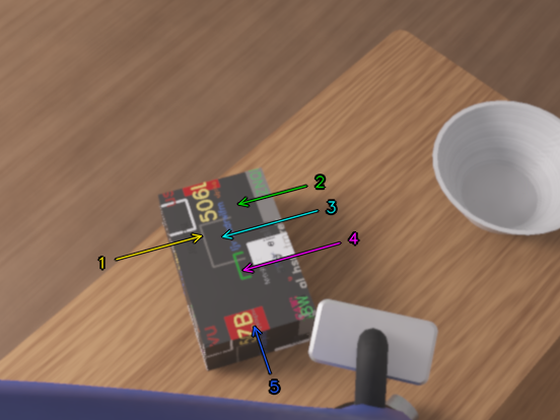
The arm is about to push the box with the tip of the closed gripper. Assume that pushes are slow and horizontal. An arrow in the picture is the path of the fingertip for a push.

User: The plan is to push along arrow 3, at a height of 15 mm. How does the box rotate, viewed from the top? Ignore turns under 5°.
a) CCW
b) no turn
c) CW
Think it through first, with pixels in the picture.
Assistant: The push goes from (317, 210) to (223, 236).
In the picture, it goes mostly left.
The center of mass is at (235, 266).
The push's line passes above the center of mass.
Pushing left, above the center of mass, turns it counterclockwise.
Answer: a
